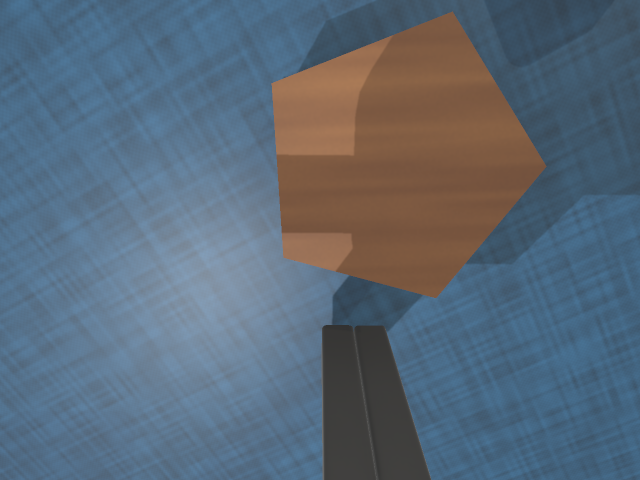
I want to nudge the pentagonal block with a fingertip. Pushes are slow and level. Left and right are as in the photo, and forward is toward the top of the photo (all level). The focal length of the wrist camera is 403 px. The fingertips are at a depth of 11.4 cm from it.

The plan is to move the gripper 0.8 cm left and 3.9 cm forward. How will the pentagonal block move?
It slides, and turns clockwise by about 10° (seen from above).

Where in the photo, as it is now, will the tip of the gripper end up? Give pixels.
(327, 212)

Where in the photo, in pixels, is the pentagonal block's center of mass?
(383, 161)

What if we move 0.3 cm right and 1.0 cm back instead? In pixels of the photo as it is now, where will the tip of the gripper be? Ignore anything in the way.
(363, 375)

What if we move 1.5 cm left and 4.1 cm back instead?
(301, 457)
